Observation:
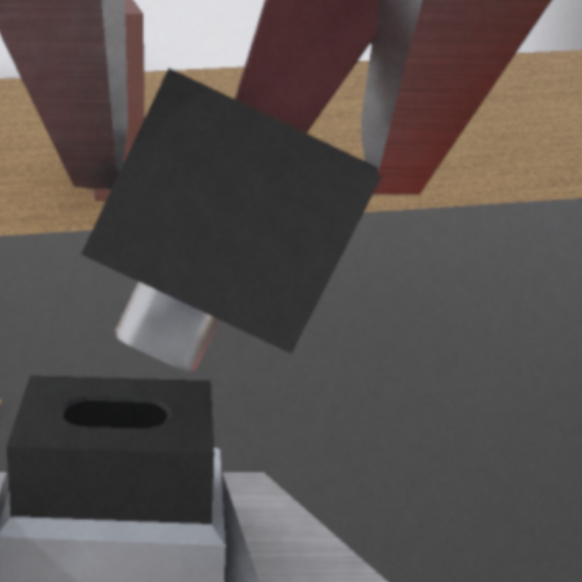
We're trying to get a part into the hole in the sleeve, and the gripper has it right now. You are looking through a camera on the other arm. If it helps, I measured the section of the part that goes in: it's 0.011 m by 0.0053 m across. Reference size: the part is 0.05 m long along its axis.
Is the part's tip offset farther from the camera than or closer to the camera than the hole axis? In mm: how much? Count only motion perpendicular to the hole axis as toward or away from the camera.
farther, 4.4 mm

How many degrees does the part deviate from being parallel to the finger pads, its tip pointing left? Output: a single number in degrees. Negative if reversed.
24

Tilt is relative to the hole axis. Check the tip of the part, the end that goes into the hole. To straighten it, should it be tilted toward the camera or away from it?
Away from it

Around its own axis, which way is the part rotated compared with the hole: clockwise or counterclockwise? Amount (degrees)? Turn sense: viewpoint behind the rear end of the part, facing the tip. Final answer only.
clockwise, 1 degree

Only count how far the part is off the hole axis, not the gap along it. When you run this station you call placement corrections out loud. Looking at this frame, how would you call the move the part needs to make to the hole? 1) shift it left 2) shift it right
1

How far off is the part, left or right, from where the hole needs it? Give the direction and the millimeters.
4.7 mm right

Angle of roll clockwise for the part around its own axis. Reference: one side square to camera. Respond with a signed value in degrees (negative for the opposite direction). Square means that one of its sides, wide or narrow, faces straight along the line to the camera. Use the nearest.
-5

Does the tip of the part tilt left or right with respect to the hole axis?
left

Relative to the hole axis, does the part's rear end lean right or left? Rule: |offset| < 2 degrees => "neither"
right
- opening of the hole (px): (115, 411)
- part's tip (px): (154, 352)
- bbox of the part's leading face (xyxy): [116, 333, 192, 372]
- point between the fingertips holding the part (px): (243, 161)
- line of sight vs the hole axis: 61 degrees
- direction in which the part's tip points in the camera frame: [-0.43, 0.89, 0.15]
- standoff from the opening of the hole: 5.6 mm
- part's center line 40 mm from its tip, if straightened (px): (158, 13)
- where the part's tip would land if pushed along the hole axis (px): (154, 394)
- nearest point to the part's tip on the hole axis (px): (115, 369)
